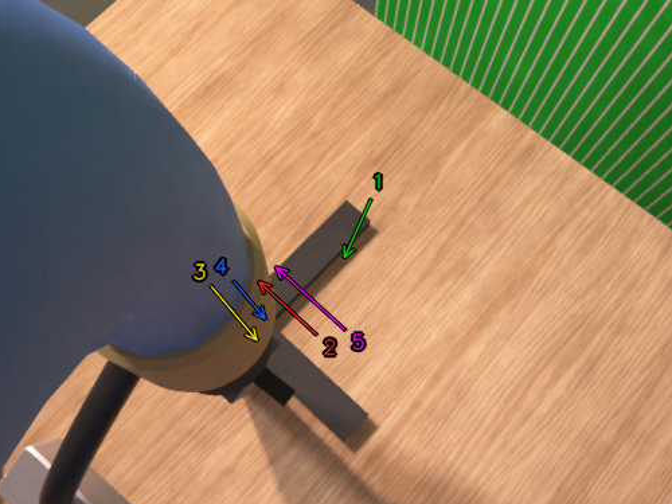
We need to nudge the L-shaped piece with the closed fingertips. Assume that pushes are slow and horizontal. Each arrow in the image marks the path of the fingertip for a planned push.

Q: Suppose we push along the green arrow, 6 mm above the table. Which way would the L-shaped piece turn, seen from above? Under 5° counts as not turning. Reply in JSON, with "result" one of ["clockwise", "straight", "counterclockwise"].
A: {"result": "straight"}
